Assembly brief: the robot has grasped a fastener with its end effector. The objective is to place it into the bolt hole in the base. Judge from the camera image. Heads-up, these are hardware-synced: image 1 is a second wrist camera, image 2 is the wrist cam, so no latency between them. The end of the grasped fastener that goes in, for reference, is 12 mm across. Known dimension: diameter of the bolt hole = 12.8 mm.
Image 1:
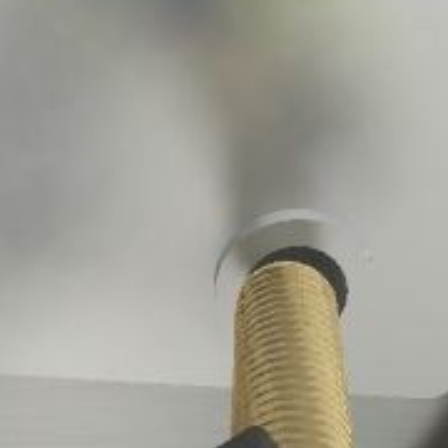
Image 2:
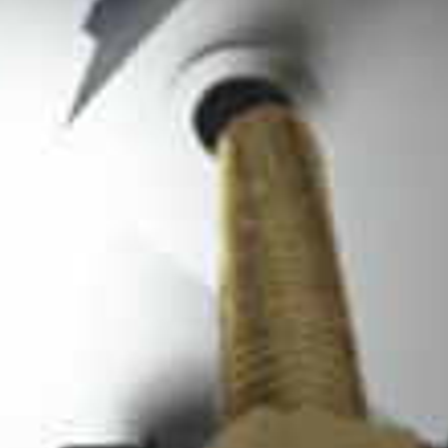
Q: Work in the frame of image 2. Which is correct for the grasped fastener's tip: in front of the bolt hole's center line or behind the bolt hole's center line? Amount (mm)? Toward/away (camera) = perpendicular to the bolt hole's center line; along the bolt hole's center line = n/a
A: 0.1 mm in front
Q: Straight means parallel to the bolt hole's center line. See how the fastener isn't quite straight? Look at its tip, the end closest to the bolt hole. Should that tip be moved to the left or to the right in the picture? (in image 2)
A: Right
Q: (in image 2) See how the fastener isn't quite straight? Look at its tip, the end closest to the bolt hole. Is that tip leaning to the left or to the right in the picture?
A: Left
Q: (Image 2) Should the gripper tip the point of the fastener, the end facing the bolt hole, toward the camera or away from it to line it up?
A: Toward the camera
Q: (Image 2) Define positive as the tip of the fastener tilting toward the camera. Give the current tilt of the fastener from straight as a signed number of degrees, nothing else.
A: -2
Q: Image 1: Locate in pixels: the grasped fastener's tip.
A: (286, 305)
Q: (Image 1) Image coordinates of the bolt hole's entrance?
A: (296, 293)
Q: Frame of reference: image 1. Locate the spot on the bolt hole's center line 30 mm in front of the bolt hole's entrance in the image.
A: (318, 424)
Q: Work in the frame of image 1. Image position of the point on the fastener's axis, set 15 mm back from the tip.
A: (288, 368)
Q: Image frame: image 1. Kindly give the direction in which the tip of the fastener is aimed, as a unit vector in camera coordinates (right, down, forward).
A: [-0.08, -0.35, 0.93]
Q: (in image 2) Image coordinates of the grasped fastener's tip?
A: (269, 151)
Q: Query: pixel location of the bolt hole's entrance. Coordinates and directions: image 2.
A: (243, 121)
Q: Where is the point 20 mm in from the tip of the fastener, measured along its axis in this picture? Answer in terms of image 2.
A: (277, 237)
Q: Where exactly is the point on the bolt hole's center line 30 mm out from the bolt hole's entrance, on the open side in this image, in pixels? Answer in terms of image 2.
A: (237, 253)
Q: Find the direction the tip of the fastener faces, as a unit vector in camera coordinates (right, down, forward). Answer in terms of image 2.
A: [-0.02, -0.68, 0.74]
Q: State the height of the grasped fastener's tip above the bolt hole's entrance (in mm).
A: 8.1
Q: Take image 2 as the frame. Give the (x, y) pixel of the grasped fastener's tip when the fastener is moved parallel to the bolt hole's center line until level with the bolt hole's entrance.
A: (269, 121)
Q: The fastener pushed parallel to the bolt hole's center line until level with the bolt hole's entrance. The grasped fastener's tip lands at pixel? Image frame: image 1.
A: (281, 275)
